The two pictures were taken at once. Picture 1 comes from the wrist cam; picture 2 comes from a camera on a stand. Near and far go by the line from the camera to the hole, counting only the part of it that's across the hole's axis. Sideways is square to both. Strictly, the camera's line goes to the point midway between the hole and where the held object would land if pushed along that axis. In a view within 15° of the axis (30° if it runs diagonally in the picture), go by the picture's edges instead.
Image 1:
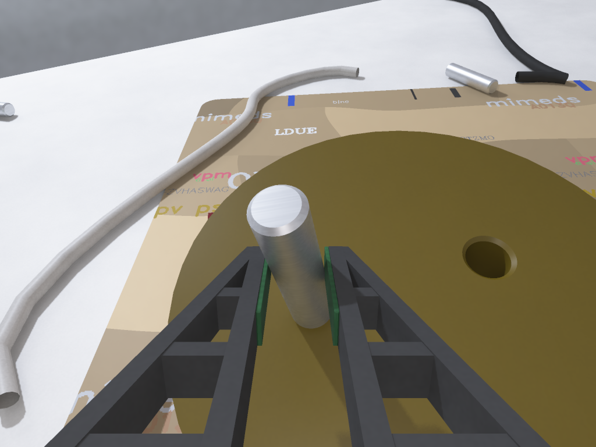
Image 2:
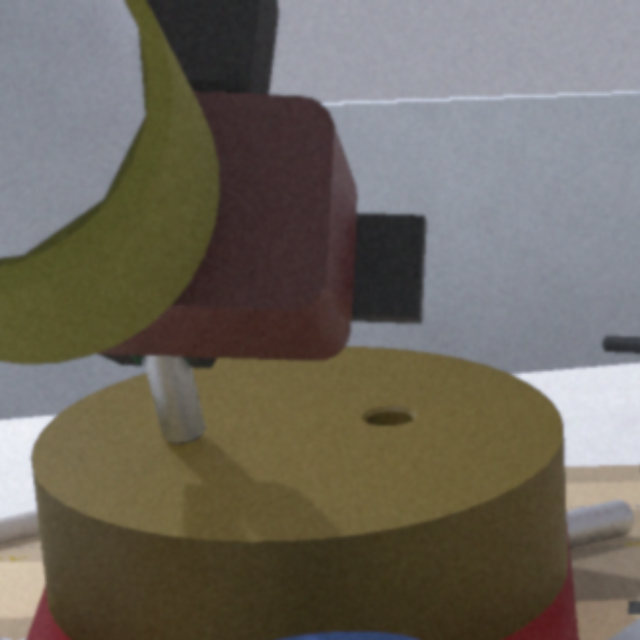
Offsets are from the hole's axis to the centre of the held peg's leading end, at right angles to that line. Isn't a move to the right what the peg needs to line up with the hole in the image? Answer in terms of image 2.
Yes

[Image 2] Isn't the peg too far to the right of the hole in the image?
No

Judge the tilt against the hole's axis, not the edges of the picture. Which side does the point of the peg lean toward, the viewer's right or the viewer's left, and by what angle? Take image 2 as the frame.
The viewer's right, 7°

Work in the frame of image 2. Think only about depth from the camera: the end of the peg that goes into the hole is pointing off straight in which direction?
Away from the camera

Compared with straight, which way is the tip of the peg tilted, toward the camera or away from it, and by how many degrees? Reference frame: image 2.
Away from the camera, 2°

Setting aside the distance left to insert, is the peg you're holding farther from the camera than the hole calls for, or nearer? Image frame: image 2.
Nearer

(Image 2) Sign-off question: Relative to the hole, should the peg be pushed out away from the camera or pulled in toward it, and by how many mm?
Out away from the camera, 6.1 mm
